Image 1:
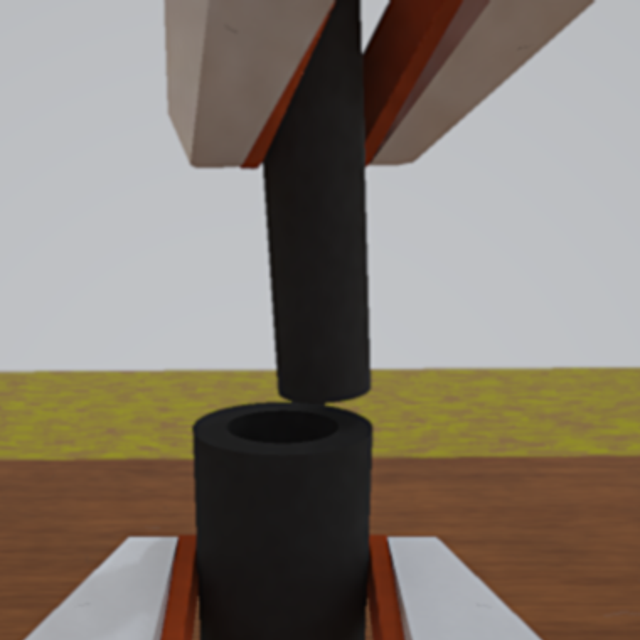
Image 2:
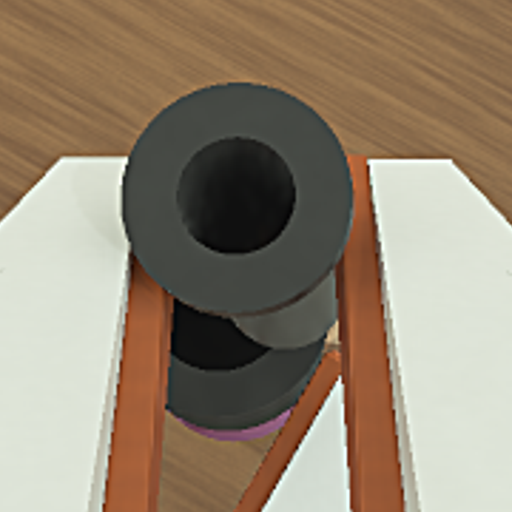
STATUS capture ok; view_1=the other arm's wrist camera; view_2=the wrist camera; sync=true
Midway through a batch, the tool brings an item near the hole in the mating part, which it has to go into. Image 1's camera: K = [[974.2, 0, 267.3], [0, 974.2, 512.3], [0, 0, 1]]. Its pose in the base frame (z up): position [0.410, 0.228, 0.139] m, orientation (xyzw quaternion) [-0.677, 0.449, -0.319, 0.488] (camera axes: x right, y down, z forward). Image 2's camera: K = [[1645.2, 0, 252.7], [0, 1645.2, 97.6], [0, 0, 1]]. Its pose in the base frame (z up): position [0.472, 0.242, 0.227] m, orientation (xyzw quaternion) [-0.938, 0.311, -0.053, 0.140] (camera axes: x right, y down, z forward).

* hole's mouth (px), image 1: x=282, y=426
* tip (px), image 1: x=324, y=389
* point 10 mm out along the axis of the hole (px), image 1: x=282, y=304
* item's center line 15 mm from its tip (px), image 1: x=315, y=204
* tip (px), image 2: x=285, y=286
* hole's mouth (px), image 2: x=218, y=299
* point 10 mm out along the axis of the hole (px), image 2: x=212, y=278
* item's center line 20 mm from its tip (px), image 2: x=258, y=236
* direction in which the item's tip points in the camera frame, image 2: [0.09, 0.24, 0.97]
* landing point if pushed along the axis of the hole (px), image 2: x=285, y=291
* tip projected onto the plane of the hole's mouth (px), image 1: x=323, y=416
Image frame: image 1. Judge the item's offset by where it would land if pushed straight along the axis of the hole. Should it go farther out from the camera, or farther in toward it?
Farther in toward the camera, 2.8 mm.
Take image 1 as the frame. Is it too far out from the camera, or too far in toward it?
Too far out from the camera, 2.8 mm.
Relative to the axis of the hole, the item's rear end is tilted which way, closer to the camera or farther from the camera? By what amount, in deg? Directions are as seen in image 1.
2 degrees closer
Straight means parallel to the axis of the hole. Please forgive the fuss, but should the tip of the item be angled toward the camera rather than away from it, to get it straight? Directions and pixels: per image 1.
Yes
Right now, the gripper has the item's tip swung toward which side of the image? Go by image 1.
Right
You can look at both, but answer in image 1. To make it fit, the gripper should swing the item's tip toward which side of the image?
Left
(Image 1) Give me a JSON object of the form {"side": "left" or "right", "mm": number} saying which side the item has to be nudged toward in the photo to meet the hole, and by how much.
{"side": "left", "mm": 3.4}
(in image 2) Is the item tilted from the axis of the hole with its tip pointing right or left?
right
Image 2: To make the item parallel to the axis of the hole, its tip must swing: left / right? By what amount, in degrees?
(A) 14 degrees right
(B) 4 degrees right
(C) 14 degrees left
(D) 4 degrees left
D
